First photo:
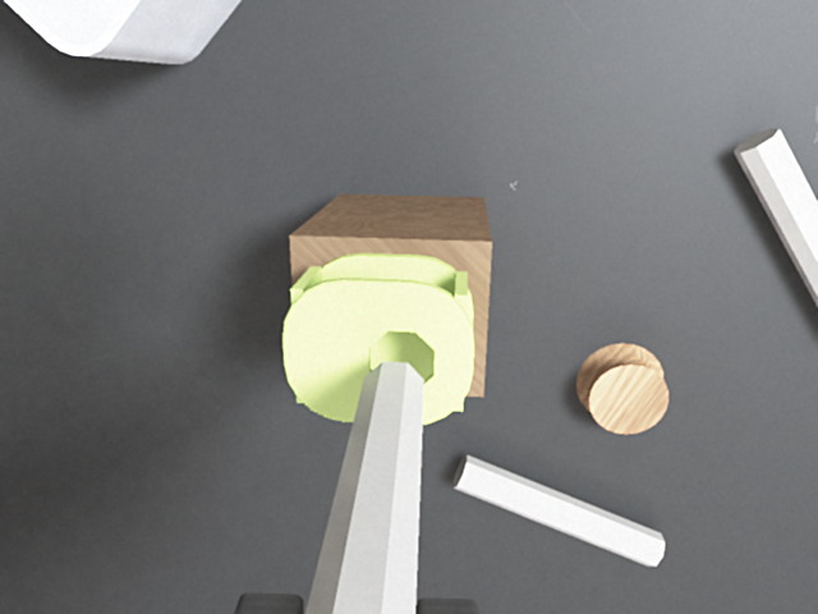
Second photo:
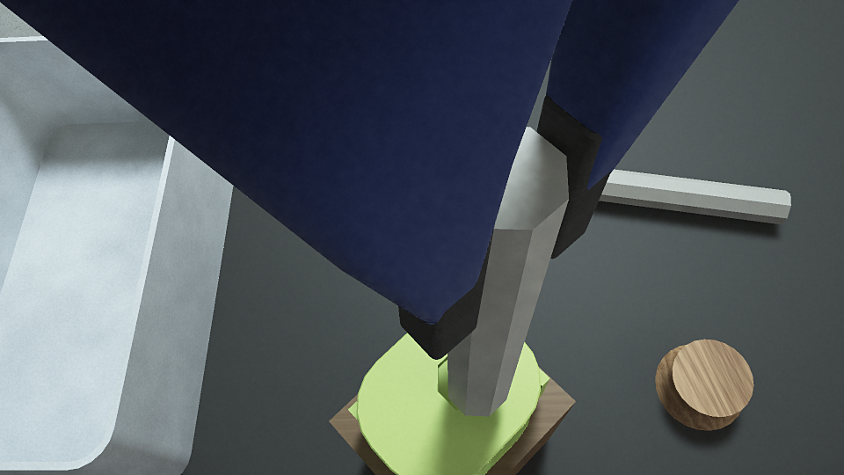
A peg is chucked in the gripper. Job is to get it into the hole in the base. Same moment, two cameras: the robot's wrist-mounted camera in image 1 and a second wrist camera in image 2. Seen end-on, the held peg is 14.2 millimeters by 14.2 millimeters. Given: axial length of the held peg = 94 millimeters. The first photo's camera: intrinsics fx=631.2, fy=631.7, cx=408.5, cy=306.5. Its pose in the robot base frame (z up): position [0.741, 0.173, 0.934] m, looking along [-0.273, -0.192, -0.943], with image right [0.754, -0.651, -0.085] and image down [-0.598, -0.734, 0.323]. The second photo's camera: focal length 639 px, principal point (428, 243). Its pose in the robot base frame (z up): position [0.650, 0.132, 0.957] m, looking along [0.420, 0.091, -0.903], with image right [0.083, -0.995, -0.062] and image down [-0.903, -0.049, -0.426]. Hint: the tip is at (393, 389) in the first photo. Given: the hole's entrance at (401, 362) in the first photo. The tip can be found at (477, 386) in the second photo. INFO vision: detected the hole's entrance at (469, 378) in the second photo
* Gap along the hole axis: 7 mm
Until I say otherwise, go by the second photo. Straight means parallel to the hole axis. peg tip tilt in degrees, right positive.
-1.7
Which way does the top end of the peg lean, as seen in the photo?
Right
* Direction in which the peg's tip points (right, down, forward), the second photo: [0.03, 0.46, 0.89]
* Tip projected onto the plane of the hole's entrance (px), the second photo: (477, 392)
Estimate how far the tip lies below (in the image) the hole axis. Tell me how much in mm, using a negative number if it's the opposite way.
4
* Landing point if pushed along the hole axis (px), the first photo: (396, 377)
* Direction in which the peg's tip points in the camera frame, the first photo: [0.04, -0.32, 0.95]
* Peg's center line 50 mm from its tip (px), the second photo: (487, 312)
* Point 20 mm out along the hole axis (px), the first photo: (392, 399)
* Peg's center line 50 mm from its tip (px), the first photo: (375, 523)
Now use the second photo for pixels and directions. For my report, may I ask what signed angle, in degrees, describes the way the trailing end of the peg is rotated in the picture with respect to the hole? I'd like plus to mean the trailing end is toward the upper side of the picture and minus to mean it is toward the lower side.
+2.1°
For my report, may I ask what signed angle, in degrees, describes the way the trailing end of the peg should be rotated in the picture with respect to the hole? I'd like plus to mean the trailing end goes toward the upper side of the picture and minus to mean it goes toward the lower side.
-2.1°
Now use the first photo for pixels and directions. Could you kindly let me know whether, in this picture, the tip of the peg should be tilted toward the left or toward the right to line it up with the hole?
The tip should be tilted toward the right.
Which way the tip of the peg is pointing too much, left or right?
It points too much to the left.
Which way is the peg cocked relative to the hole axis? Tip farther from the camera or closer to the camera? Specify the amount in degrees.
Farther, 0.9°
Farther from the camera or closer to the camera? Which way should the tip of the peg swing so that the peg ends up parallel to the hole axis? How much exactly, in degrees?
Closer, 0.9°
